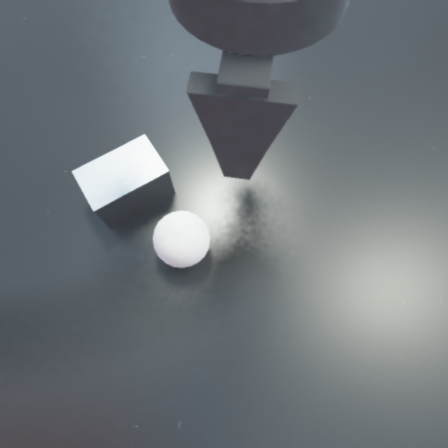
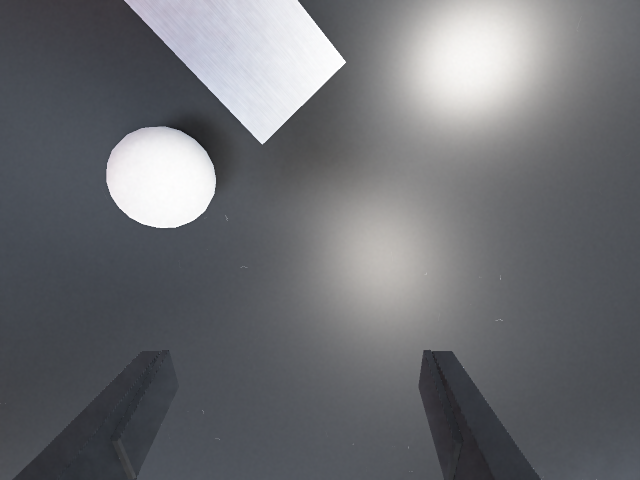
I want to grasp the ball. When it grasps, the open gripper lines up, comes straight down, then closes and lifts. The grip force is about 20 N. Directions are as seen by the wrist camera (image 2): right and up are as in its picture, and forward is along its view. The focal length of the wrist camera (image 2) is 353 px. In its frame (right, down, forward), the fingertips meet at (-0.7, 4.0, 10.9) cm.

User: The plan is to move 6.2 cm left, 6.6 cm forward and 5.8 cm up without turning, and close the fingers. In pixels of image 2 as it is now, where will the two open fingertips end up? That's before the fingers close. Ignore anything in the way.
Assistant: (103, 202) and (255, 200)

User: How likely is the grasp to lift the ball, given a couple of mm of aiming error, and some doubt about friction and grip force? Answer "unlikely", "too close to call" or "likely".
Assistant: likely

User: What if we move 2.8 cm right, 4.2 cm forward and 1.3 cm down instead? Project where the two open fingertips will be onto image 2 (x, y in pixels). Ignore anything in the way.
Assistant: (280, 361) and (458, 361)

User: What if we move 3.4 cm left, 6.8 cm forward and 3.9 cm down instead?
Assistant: (162, 395) and (313, 395)

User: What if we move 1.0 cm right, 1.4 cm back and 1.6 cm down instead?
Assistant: (191, 446) and (474, 448)
